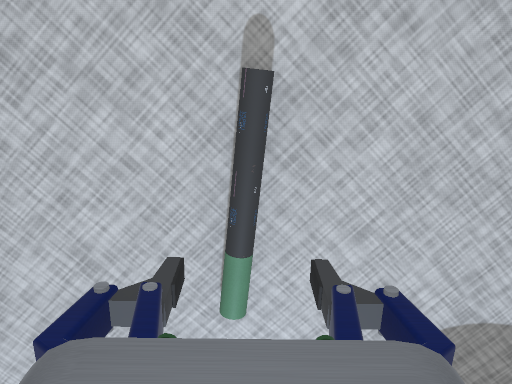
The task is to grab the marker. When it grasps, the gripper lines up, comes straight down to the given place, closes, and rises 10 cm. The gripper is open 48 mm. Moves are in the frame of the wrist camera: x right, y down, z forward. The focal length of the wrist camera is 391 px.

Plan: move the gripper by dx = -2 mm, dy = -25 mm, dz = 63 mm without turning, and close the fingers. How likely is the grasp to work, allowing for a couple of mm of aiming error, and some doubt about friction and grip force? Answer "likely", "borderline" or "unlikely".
borderline
